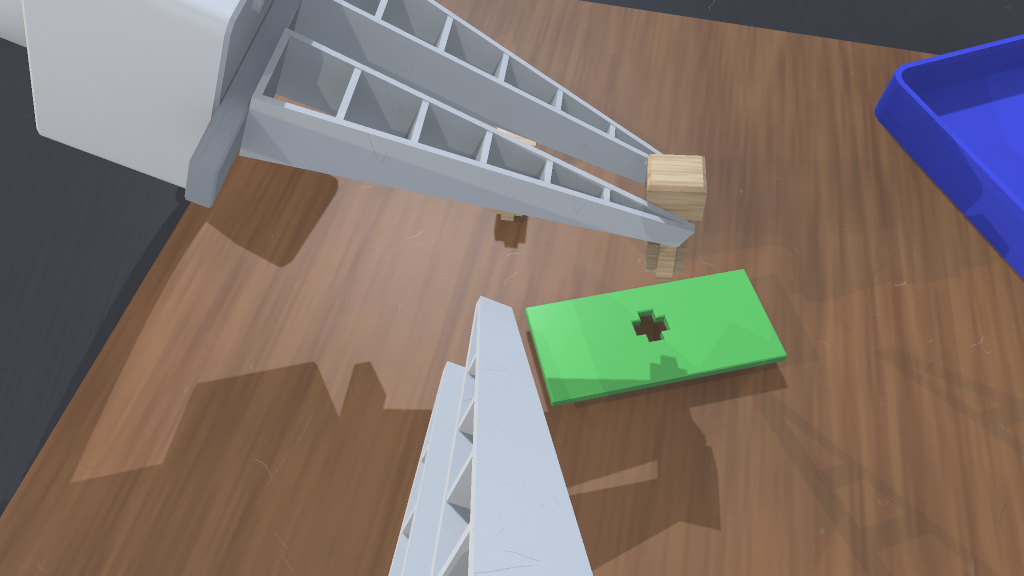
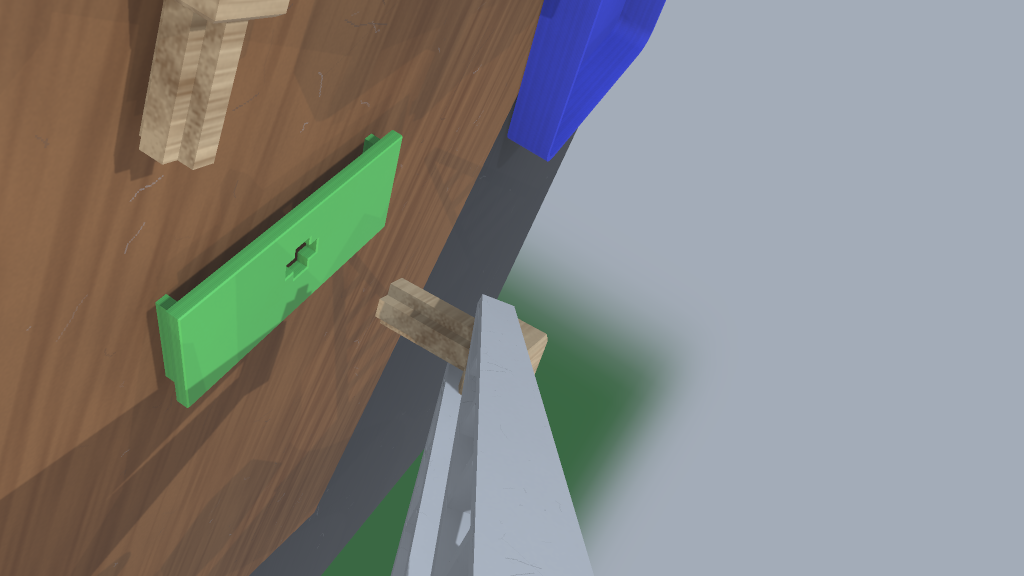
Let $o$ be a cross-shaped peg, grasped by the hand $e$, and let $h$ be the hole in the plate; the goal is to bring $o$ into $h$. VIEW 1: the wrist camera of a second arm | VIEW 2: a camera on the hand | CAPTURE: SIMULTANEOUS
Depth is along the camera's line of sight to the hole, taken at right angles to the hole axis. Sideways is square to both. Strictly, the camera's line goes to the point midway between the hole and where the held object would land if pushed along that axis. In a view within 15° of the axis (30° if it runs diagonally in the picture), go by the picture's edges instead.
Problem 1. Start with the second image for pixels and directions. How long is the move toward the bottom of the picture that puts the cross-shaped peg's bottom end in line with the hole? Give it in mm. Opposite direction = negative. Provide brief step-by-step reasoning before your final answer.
Tip at (391, 300), hole at (302, 258)
Gap along the axis ≈ 26.1 mm
Pushed straight in, it lands at (305, 244)
Its miss has a component of 13.3 px toward the top of the picture
Scale that way ≈ 4.02 px/mm
Offset = 13.3 / 4.02 = 3.3 mm
Final answer: 3.3

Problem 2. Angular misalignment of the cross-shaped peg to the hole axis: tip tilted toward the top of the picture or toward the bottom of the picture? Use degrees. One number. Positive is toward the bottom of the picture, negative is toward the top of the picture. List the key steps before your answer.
Tip at (391, 300)
20 mm back along its center line: (458, 338)
If it were straight, that would be at (459, 344)
The difference has a component of 4.6 px toward the top of the picture
At about 4.23 px/mm, that's 4.6 / 4.23 = 1.1 mm
Its tail end leans asin(1.1 / 20) = 3° that way, so its tip points toward the bottom of the picture
Final answer: 3

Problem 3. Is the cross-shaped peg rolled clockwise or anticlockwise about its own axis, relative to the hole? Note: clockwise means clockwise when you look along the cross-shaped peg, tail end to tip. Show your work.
Across its tip, its midline runs from (385, 319) to (396, 280)
Matched to the hole, that would run from (390, 315) to (391, 284)
So it's rolled about 21° clockwise
Final answer: clockwise

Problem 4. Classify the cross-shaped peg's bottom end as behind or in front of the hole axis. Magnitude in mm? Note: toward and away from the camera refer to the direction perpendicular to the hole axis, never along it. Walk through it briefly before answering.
The second image: tip at (391, 300), hole at (302, 258)
The first image: tip at (663, 267), hole at (651, 325)
Let g be the gap along the axis, d the offset away from the second image's camera, and s the offset downward in the second image
s ≈ -3.3 mm
In the second image it looks 22.9 mm out along the axis: 0.93 g + 0.37 d = 22.9
In the first image it looks -2.3 mm across the axis (right is positive): 0.94 d - 0.35 s = -2.3
Solving: g = 26.1 mm, d = -3.7 mm
Final answer: in front, 3.7 mm

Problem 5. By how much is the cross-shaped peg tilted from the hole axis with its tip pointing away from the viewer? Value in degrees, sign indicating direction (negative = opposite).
9

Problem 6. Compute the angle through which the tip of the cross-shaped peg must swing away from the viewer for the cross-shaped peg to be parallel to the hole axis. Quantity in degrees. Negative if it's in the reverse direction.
-9
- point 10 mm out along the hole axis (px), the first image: (657, 309)
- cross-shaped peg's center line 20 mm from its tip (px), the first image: (670, 220)
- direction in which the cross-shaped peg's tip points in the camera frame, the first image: [0.06, 0.68, 0.73]
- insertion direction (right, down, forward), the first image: [-0.02, 0.57, 0.82]
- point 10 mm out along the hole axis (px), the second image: (334, 279)
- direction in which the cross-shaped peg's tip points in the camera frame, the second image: [-0.84, -0.45, 0.30]
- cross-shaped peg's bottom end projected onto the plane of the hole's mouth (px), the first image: (648, 312)

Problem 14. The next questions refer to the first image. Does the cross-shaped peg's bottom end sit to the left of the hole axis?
yes
